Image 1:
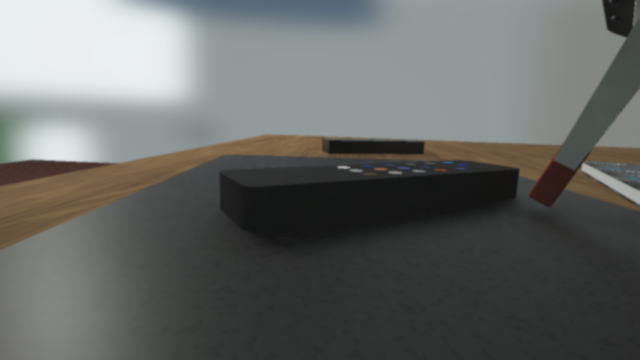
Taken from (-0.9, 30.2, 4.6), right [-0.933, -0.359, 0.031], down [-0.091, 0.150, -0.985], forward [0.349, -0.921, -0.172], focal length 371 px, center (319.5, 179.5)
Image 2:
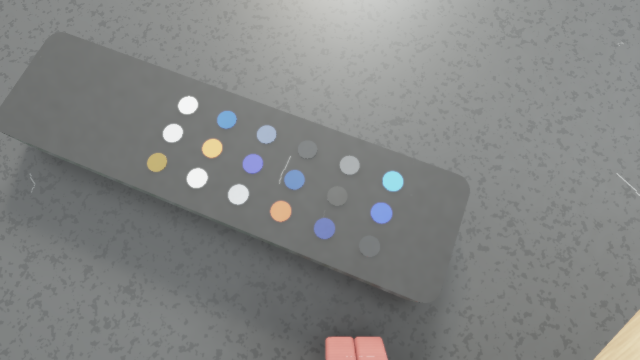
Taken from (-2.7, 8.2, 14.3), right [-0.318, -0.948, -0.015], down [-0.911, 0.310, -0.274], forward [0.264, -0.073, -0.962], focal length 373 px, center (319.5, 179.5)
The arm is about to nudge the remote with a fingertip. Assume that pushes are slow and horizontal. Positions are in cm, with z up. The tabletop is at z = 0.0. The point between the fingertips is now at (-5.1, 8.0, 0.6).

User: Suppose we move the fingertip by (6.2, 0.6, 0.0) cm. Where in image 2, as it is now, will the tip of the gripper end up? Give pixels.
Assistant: (284, 189)

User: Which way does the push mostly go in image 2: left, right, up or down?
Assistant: up

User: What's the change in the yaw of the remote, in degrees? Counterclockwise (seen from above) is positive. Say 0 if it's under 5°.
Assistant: 17
